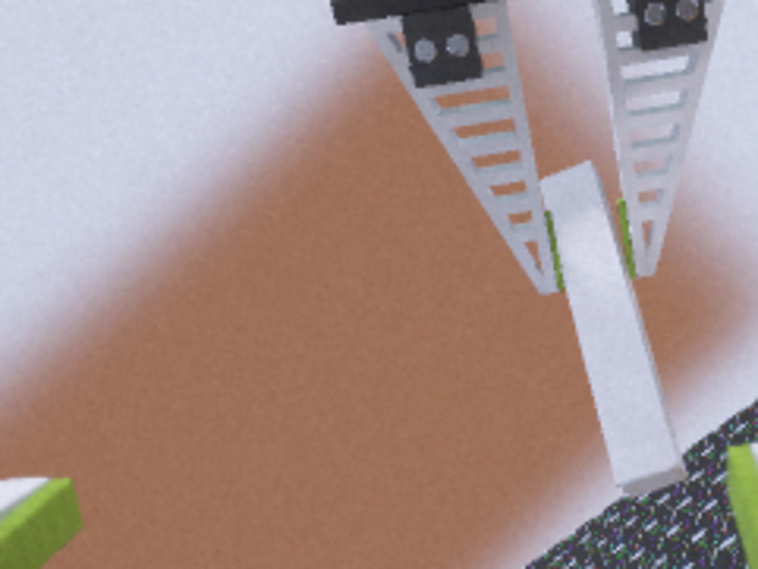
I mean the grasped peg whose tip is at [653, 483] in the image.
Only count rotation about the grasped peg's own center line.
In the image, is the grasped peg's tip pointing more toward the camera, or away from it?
toward

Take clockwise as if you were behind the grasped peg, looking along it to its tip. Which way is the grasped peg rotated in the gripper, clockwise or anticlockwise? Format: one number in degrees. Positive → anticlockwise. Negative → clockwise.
-15

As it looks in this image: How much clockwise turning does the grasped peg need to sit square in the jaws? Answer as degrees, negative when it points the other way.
15

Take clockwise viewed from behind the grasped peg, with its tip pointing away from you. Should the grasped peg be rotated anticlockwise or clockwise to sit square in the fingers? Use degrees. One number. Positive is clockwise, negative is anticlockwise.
-15
